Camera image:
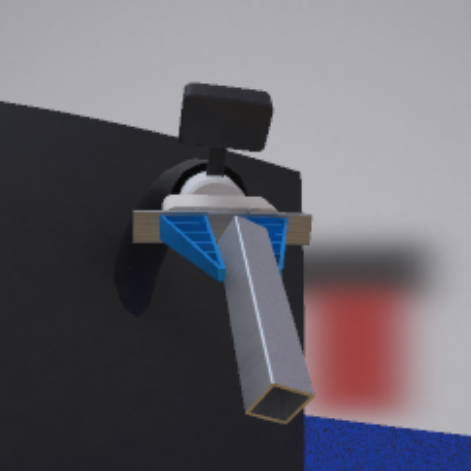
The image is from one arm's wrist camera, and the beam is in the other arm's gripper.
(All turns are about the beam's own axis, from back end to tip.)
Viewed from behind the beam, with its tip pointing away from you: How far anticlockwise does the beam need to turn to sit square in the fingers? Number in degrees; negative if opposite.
-25

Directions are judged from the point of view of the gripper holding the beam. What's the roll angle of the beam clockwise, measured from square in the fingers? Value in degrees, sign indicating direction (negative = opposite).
-25

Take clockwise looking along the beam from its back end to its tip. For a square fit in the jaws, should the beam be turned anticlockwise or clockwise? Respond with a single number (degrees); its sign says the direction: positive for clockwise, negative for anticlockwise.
+25

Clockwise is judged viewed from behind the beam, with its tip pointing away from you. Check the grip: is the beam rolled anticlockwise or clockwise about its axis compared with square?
Anticlockwise
